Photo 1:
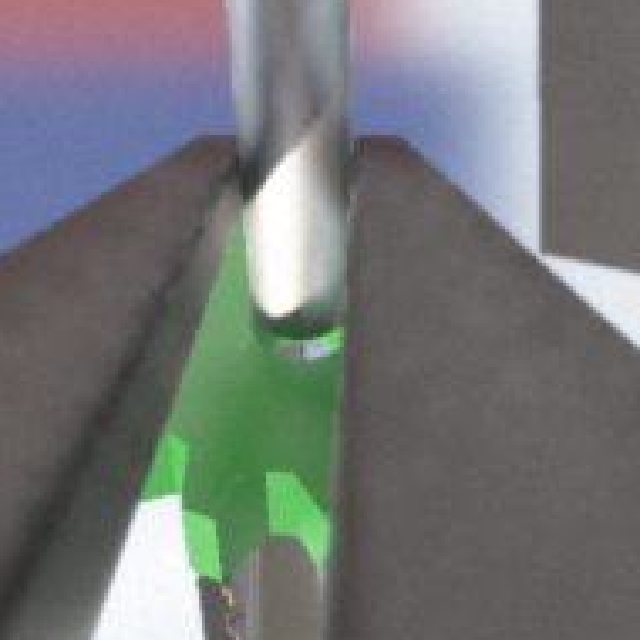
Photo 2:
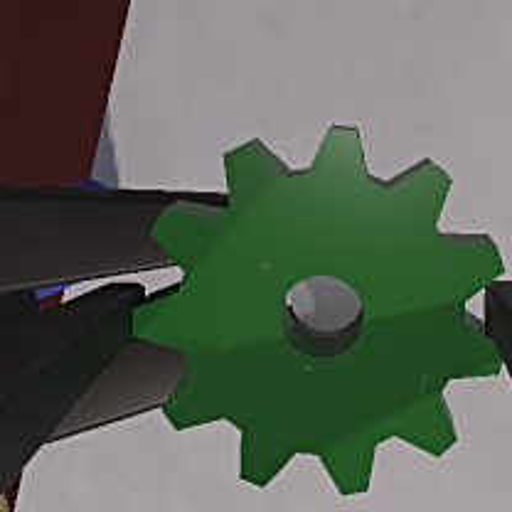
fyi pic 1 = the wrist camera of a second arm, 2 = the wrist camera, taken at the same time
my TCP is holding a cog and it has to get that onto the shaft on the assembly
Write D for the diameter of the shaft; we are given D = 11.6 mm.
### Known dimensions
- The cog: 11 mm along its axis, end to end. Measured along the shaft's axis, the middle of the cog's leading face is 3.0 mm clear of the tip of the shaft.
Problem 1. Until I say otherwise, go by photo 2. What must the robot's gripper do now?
It's lined up and straight, so push it straight on.
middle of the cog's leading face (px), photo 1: (303, 318)
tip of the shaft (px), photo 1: (302, 300)
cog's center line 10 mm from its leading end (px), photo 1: (305, 376)
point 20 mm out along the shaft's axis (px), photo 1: (307, 414)
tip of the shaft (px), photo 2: (326, 294)
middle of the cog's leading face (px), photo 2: (325, 299)
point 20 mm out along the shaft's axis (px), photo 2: (320, 329)
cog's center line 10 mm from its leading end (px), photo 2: (322, 316)
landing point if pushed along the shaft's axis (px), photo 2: (326, 294)
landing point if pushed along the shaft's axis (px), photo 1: (302, 300)
